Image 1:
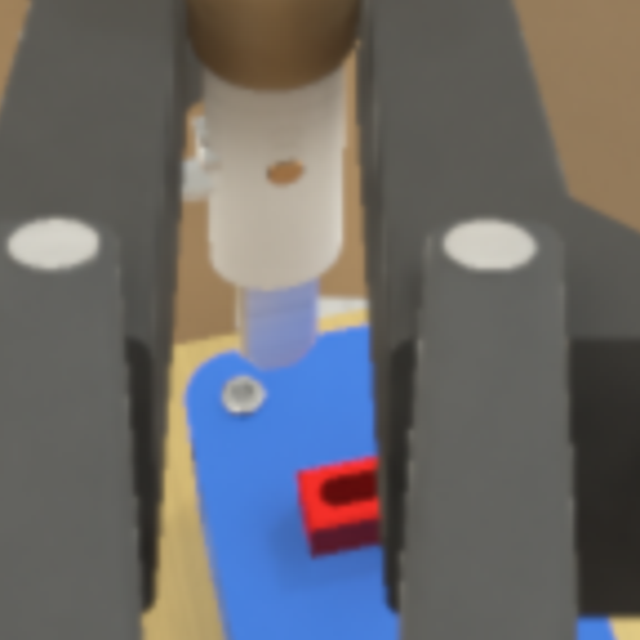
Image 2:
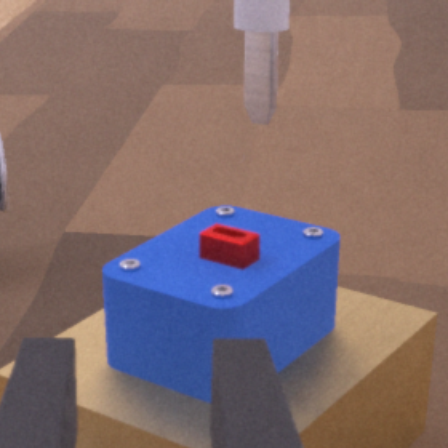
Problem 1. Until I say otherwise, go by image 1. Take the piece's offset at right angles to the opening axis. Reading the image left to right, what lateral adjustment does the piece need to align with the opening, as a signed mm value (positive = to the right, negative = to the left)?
+6.5 mm
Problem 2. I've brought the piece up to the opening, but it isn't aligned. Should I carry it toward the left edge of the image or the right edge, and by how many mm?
The right edge, 6.5 mm
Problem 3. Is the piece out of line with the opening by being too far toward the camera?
Yes
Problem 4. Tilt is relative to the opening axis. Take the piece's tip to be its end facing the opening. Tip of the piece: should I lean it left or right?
Right.
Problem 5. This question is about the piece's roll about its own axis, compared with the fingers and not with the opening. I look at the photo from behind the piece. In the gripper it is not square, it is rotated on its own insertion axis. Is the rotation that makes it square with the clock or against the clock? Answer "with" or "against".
with
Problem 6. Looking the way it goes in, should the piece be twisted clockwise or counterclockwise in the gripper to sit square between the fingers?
It should be twisted clockwise in the gripper.
